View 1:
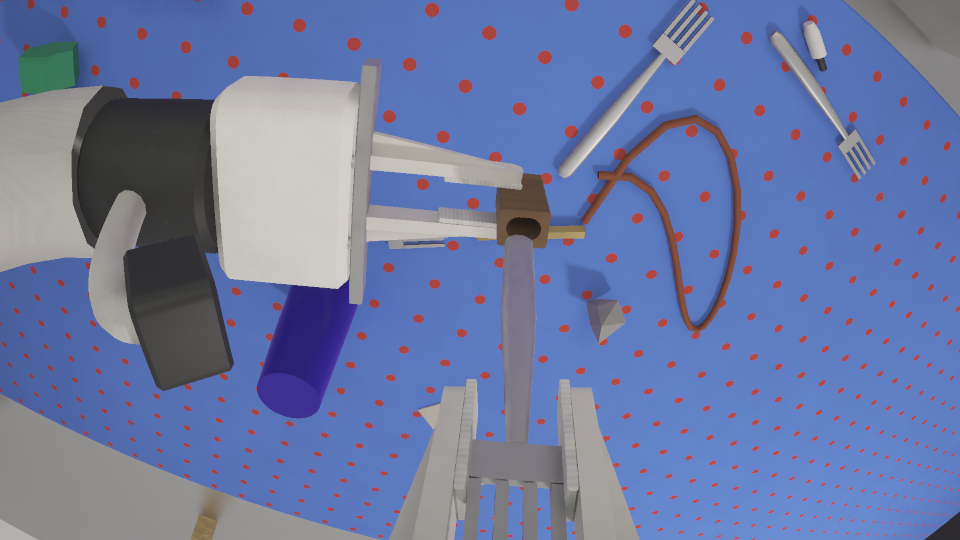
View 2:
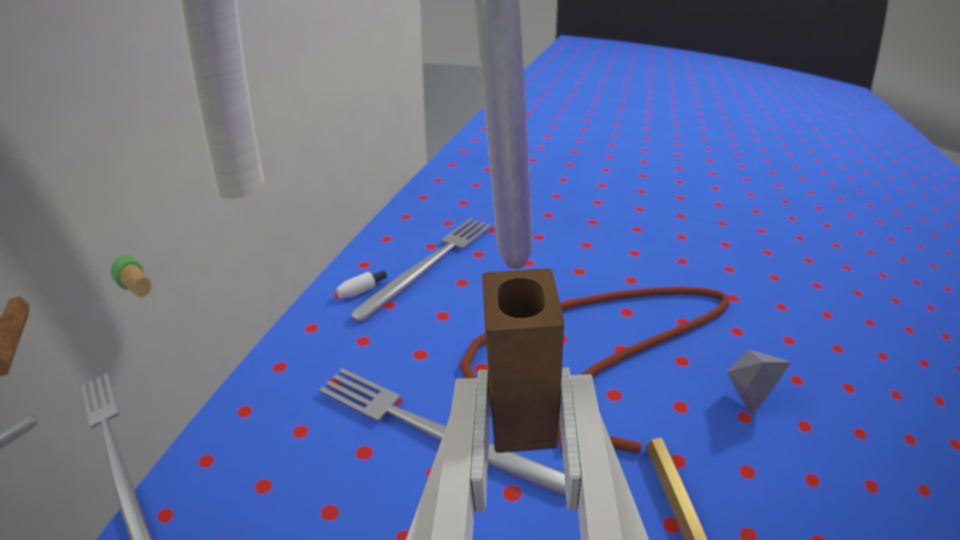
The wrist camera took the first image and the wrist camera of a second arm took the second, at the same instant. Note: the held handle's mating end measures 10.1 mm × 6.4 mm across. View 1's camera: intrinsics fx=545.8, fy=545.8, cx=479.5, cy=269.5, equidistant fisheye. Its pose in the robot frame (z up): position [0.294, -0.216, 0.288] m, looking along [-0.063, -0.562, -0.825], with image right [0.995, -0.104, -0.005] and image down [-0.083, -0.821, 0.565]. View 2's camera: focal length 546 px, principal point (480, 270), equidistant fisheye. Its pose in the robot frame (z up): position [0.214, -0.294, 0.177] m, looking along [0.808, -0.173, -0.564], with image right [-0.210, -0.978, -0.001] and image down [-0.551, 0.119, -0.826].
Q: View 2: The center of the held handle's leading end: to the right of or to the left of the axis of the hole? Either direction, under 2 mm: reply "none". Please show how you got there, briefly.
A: Leading end at (515, 259), hole at (520, 297)
Gap along the axis ≈ 11.1 mm
Pushed straight in, it lands at (516, 305)
Its miss has a component of 4.3 px to the left
Scale that way ≈ 4.97 px/mm
Offset = 4.3 / 4.97 = 0.9 mm
Answer: none
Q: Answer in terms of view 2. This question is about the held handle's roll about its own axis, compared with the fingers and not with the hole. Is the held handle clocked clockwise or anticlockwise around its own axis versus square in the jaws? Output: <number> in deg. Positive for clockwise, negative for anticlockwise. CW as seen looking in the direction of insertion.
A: 6
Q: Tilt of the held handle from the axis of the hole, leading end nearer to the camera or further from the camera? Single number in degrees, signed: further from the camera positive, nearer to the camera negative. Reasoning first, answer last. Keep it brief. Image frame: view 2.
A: Leading end at (515, 259)
30 mm back along its center line: (504, 108)
If it were straight, that would be at (509, 104)
The difference has a component of 3.2 px nearer to the camera
At about 1.93 px/mm, that's 3.2 / 1.93 = 1.7 mm
Its rear end leans asin(1.7 / 30) = 3° that way, so its leading end points further from the camera
Answer: 3
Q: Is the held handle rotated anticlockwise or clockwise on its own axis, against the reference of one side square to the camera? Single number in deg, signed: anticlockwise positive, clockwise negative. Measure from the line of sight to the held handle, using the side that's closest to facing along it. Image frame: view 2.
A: 3
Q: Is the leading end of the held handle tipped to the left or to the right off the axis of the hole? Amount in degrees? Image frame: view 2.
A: Right, 1°
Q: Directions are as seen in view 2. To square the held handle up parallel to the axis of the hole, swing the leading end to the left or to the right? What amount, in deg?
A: Left, 1°
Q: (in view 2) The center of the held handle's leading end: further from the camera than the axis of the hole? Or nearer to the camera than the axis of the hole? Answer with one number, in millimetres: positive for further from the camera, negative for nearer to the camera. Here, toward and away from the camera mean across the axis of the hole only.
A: -2.6
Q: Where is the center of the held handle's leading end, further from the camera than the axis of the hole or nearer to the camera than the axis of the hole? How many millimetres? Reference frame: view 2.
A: Nearer, 2.6 mm
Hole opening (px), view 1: (523, 229)
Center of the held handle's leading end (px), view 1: (518, 239)
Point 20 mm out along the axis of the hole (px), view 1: (526, 254)
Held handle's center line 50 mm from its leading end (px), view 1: (518, 317)
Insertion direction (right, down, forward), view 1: [0.01, -0.51, 0.86]
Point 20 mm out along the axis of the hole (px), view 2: (518, 210)
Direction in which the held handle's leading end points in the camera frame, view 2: [0.09, 0.78, 0.62]
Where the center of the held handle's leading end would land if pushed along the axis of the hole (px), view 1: (517, 226)
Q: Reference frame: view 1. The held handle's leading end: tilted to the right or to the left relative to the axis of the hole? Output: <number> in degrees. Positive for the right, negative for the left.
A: 3
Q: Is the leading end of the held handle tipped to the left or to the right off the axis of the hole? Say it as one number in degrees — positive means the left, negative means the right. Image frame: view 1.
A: -3
